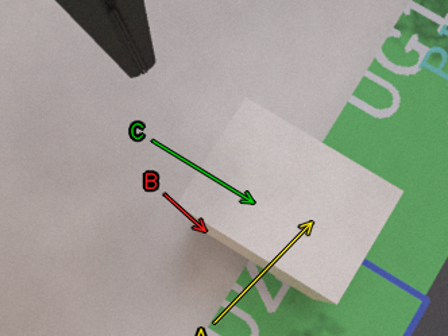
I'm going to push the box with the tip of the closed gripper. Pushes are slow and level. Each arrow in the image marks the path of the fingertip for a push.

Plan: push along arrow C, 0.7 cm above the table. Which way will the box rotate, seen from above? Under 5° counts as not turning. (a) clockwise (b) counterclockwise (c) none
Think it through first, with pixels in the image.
The push goes from (152, 140) to (253, 202).
In the image, it goes mostly right.
The center of mass is at (283, 209). Projected to the push's height, it's at (279, 216).
The push's line passes through the center of mass.
Pushing right, through the center of mass, slides it with almost no turn.
Answer: c
